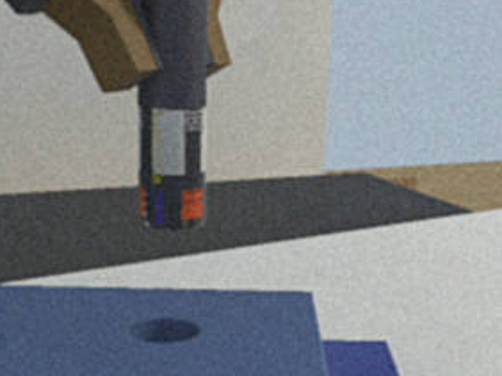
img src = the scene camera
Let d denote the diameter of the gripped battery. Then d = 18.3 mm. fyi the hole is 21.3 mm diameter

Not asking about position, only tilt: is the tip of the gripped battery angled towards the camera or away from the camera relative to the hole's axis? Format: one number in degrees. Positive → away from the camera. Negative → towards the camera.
0

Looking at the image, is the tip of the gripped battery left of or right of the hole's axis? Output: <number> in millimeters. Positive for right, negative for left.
+2.5

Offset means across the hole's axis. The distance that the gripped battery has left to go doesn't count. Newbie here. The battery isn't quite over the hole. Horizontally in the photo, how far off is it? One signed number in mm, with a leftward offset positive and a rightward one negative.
-2.5 mm

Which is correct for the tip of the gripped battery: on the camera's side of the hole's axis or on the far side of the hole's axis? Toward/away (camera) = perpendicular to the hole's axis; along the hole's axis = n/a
Camera's side

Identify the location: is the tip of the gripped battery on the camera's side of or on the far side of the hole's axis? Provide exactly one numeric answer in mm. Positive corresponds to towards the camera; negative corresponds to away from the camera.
+3.8

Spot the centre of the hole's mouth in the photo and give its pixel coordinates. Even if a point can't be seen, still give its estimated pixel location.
(164, 330)

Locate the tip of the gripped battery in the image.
(172, 223)

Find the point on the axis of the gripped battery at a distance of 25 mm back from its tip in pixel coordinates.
(172, 131)

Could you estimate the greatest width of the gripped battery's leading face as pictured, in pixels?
66

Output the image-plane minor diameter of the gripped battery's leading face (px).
16

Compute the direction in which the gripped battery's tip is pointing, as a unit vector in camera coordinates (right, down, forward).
[-0.04, 0.93, 0.37]

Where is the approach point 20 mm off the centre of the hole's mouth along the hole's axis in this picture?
(163, 264)

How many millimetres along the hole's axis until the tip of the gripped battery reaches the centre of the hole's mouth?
32.9 mm

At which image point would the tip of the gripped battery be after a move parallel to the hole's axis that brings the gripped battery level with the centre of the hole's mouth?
(173, 334)

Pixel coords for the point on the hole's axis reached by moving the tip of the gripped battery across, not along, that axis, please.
(163, 219)
